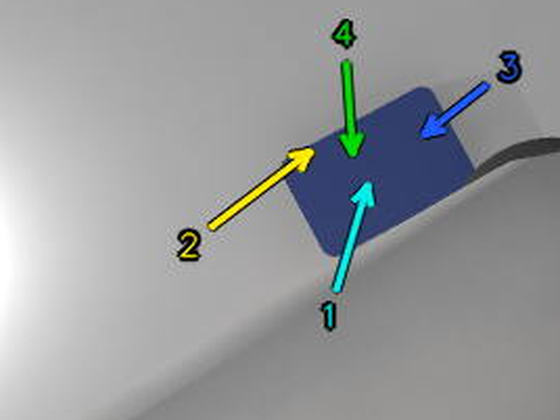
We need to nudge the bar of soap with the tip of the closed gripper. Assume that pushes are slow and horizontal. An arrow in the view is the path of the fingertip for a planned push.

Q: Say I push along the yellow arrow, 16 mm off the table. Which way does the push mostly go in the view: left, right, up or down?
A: right

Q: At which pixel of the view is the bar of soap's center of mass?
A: (379, 171)

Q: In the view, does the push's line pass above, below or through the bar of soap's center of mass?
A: Above it

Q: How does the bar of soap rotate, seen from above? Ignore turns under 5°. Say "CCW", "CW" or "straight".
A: CW
